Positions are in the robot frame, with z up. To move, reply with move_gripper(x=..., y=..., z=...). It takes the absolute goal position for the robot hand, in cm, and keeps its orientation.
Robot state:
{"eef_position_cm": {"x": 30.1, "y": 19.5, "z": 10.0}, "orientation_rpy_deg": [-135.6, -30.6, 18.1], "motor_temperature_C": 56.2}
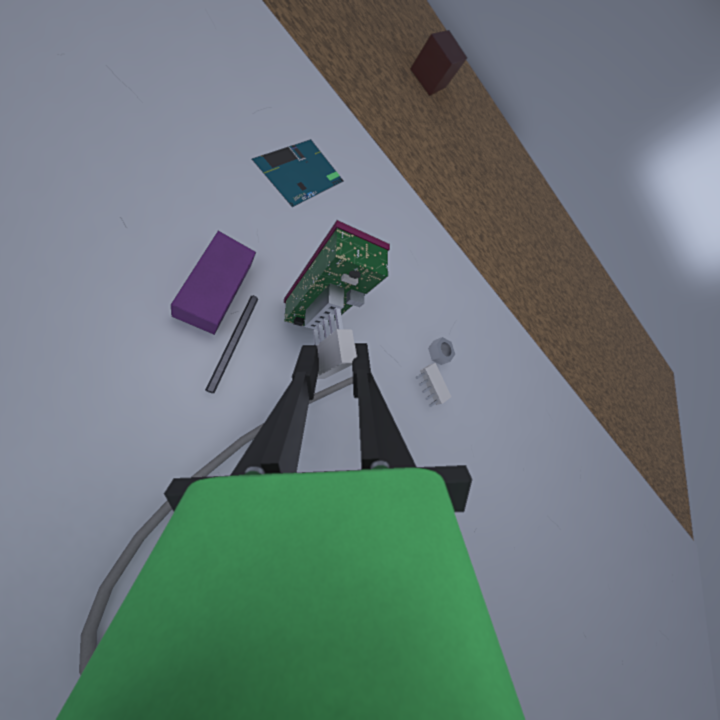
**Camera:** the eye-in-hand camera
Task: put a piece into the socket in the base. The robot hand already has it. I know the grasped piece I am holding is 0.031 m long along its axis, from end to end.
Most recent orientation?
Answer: [-135.6, -30.6, 18.1]
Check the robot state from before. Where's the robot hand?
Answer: {"x": 30.1, "y": 19.5, "z": 10.0}
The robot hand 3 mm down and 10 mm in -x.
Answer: move_gripper(x=29.1, y=19.5, z=9.7)
